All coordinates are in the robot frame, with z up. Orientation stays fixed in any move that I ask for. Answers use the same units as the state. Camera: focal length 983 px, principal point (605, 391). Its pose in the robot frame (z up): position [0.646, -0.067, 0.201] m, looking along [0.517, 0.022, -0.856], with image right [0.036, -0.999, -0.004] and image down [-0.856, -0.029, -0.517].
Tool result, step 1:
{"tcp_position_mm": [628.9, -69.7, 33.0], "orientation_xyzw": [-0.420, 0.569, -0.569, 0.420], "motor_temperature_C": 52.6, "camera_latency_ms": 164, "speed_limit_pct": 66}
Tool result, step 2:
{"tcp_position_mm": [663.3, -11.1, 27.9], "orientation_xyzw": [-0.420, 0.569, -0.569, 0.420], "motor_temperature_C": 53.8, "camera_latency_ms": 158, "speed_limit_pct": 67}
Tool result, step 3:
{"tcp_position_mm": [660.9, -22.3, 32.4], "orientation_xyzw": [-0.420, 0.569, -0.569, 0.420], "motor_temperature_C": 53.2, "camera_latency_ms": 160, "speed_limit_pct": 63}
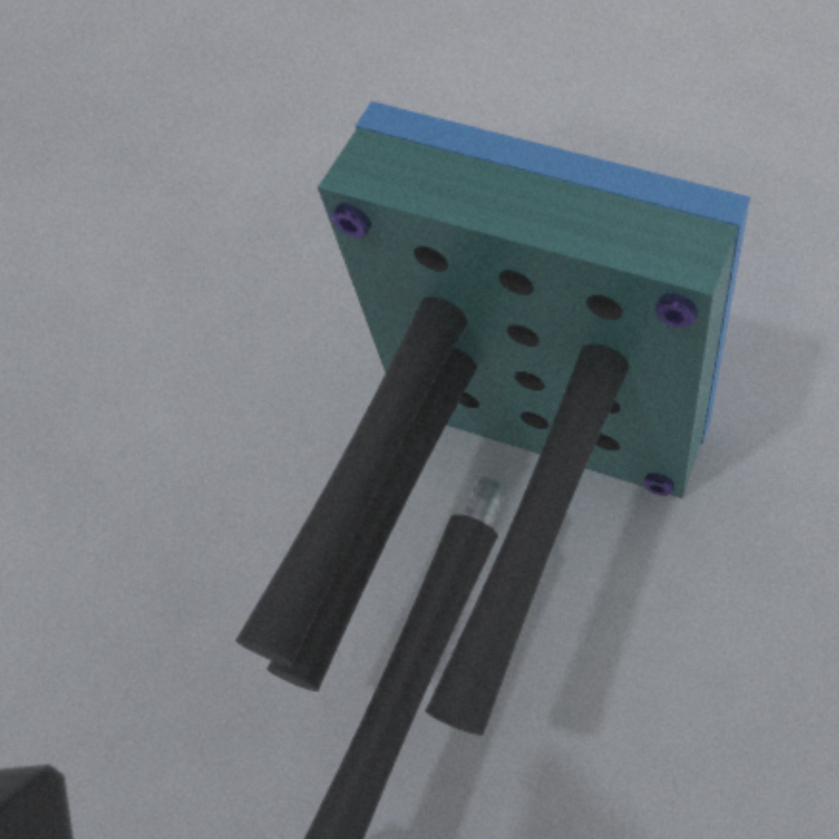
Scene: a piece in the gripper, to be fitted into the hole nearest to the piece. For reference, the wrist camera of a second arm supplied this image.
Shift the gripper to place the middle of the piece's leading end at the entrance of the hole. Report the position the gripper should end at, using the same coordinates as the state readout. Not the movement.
[684.4, -27.5, 32.2]
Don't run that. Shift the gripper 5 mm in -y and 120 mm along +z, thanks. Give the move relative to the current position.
[0.0, -5.0, 120.0]
